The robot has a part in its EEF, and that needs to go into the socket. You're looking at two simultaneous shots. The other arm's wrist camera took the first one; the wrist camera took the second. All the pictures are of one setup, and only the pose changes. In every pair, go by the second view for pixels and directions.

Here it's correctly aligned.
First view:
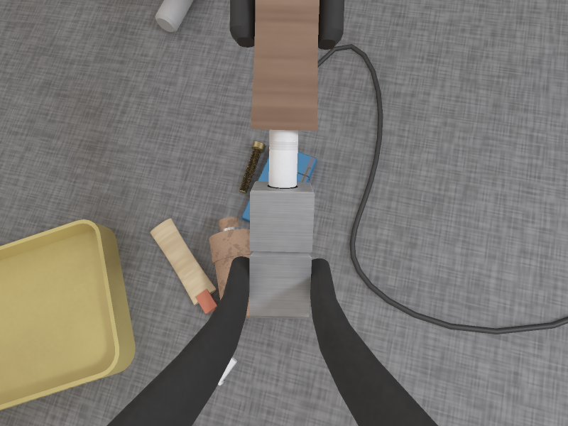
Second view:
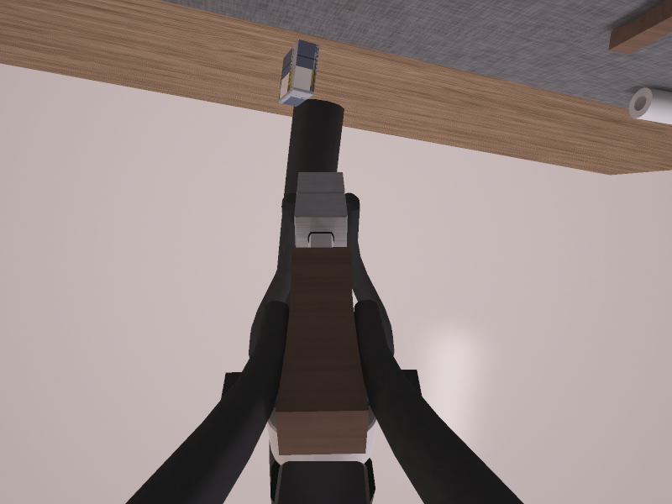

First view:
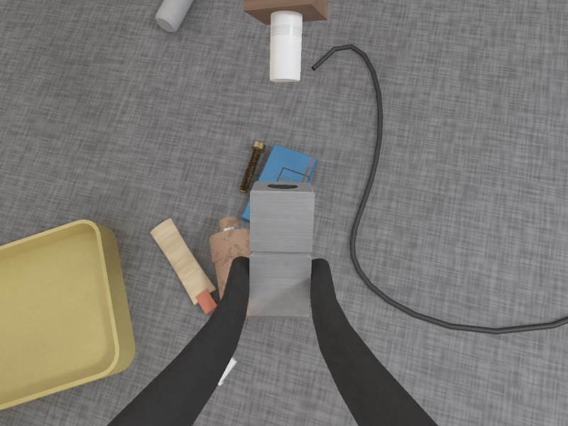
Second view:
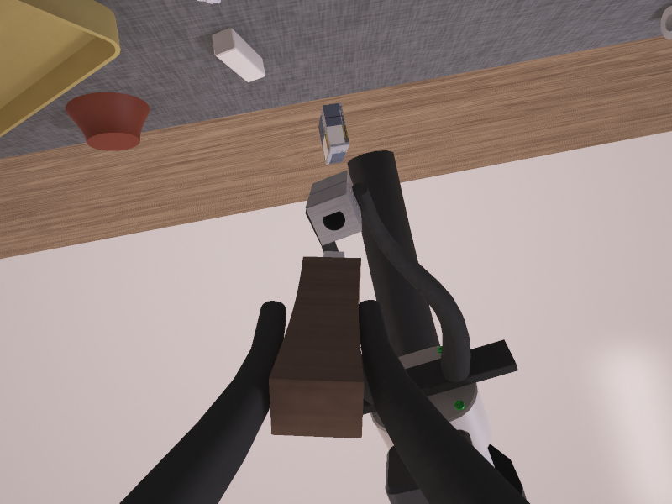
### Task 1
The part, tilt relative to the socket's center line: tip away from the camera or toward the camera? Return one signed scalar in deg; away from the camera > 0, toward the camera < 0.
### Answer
2
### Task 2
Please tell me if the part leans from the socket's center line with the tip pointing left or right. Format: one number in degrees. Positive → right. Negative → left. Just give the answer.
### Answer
1
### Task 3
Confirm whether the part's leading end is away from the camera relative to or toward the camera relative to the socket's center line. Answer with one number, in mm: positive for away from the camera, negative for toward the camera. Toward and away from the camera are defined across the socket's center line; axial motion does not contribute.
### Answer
2.7
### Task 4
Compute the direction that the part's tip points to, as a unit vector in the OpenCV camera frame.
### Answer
[0.04, -0.38, 0.93]
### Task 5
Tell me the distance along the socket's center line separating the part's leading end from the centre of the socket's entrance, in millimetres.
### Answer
25.3

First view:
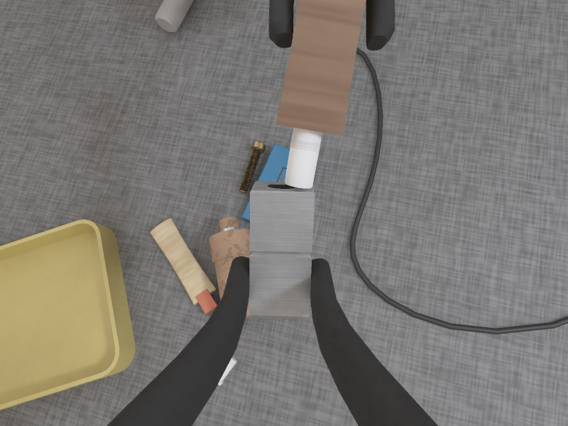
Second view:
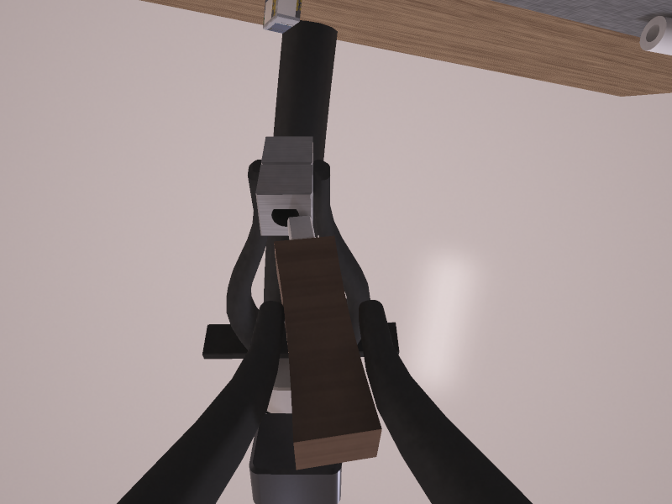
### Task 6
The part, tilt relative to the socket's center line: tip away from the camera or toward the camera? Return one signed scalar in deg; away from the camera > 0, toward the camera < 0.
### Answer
-1
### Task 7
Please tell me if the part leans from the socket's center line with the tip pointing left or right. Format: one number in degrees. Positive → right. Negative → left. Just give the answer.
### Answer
-8
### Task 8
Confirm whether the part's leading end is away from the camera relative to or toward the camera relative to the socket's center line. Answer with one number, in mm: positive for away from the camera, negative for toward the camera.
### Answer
1.2
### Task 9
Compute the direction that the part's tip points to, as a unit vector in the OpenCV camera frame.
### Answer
[-0.16, -0.68, 0.71]
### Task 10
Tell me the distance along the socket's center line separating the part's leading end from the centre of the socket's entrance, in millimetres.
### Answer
0.6

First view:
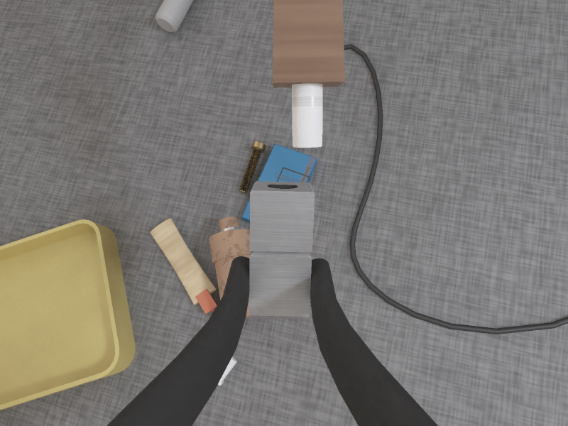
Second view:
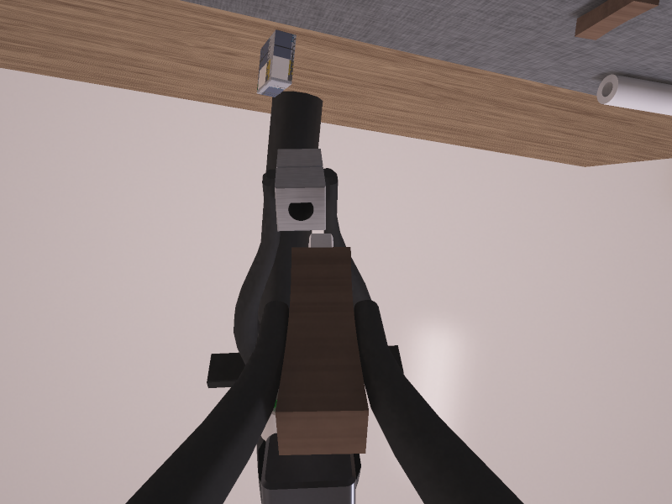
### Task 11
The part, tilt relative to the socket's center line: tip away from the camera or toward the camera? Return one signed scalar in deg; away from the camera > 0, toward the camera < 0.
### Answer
0
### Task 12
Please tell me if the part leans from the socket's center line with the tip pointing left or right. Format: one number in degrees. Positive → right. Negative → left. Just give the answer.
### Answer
3
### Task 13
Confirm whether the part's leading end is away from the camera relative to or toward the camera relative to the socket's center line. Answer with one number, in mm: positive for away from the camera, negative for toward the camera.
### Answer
4.8
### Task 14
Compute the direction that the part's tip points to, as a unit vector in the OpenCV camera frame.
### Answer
[-0.03, -0.54, 0.84]
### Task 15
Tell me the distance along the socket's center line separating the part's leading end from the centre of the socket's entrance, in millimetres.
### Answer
10.4

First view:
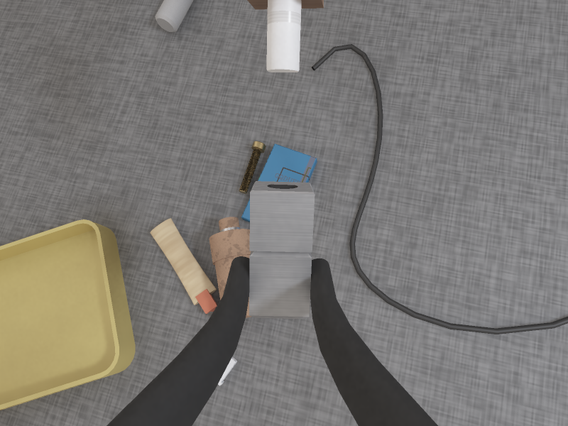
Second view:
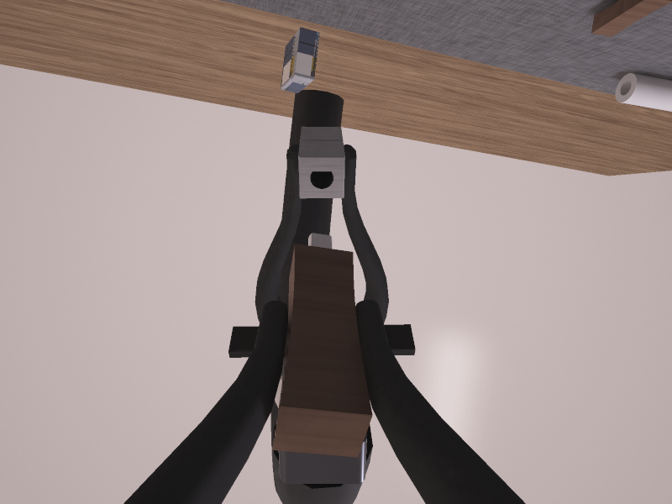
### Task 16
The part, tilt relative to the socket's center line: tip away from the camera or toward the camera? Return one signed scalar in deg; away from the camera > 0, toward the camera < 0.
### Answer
0
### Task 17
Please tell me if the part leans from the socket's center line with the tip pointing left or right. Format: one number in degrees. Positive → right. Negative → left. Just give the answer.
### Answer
0
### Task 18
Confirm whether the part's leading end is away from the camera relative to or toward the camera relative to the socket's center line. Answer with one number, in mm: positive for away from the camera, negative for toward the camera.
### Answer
8.2
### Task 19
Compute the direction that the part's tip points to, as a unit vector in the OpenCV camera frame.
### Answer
[-0.03, -0.53, 0.85]
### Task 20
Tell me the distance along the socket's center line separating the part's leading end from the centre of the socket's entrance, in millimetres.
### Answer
26.8
